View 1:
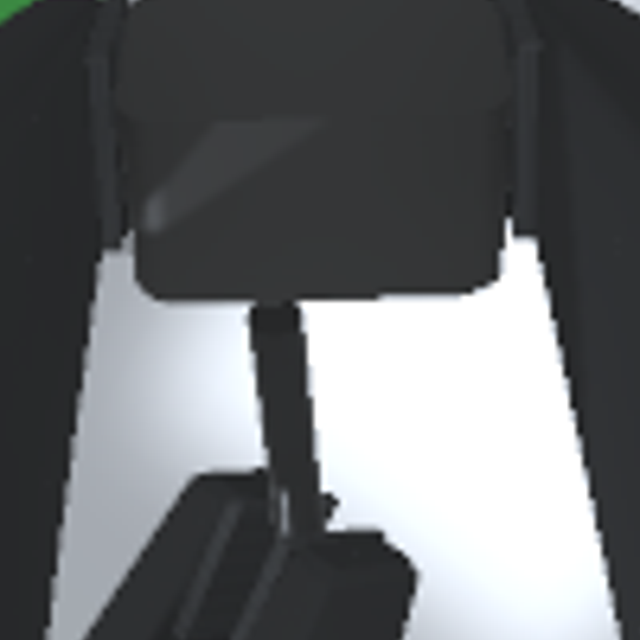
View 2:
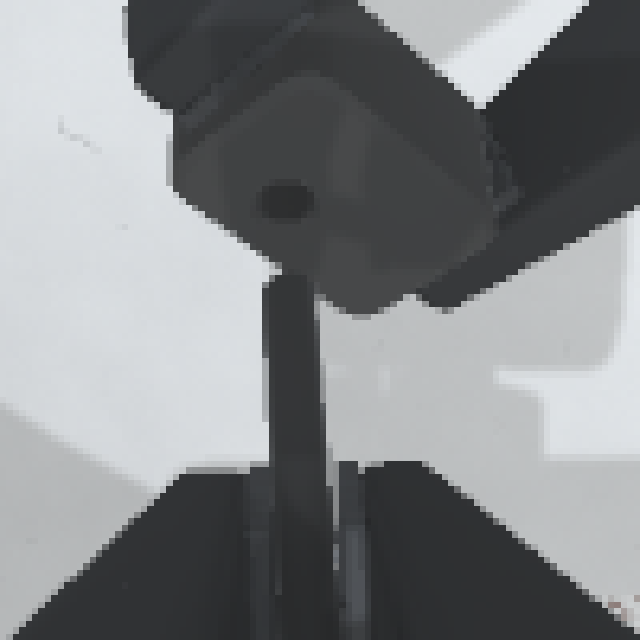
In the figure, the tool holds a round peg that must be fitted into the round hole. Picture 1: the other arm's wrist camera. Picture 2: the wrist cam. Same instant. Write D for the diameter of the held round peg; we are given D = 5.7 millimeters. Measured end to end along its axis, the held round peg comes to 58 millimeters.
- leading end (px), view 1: [275, 315]
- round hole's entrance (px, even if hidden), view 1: [271, 210]
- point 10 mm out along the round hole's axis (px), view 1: [275, 291]
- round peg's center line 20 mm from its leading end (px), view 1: [291, 455]
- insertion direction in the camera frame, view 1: [0.00, -0.81, -0.59]
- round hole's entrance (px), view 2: [285, 206]
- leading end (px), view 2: [288, 291]
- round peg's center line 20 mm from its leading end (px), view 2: [298, 447]
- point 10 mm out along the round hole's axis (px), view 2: [288, 271]
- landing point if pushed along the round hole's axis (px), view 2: [285, 205]
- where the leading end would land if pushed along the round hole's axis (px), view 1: [269, 210]
